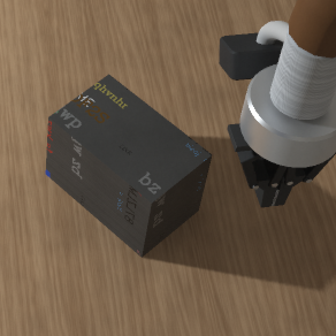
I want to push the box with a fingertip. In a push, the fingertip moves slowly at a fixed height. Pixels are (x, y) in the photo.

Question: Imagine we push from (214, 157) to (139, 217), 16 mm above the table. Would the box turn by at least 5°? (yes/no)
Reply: yes
